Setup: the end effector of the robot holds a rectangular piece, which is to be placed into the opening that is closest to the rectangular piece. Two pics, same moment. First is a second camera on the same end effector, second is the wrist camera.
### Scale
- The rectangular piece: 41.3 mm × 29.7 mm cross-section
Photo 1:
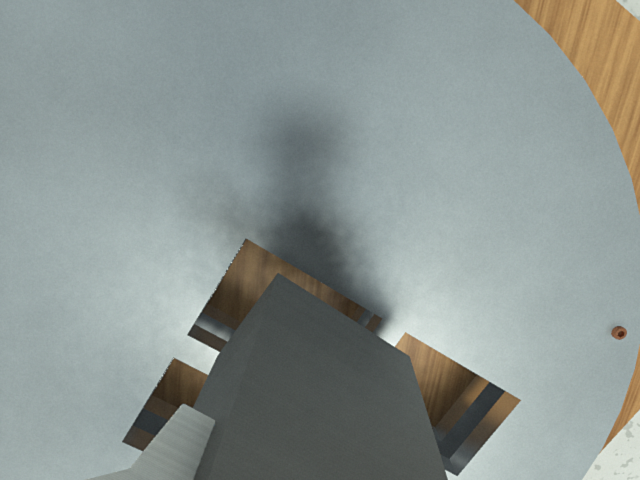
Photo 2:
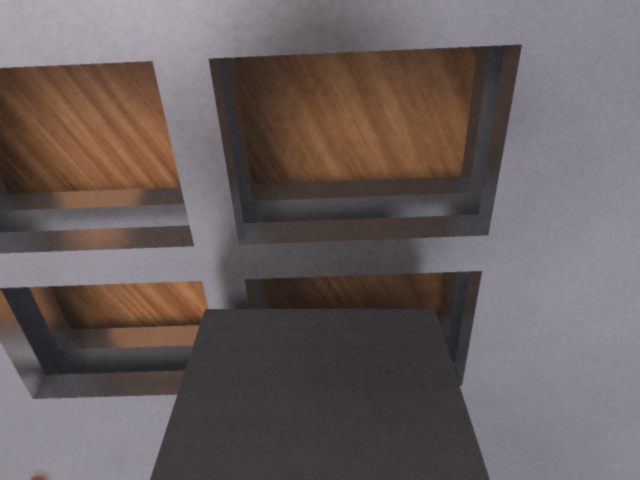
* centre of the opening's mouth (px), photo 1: (285, 326)
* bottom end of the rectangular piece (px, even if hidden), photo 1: (313, 353)
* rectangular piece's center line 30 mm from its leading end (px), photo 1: (305, 450)
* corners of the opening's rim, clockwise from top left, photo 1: (245, 238), (382, 318), (320, 405), (186, 335)
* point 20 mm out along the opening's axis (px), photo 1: (280, 367)
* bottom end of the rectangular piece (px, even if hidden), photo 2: (319, 367)
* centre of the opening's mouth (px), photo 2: (362, 337)
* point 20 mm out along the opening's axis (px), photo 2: (370, 421)
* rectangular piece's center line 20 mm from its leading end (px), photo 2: (319, 453)
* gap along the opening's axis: 7 mm
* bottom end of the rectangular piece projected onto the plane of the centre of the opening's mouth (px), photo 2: (319, 340)
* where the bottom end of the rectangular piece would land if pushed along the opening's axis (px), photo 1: (312, 339)
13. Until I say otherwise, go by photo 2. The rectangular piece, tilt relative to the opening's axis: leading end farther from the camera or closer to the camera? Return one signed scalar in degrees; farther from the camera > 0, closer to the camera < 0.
7
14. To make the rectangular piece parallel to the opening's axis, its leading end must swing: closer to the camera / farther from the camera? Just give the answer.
closer
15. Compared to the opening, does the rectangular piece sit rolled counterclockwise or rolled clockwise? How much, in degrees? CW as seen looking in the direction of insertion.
clockwise, 2 degrees
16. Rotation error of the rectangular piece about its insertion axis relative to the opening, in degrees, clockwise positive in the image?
+2
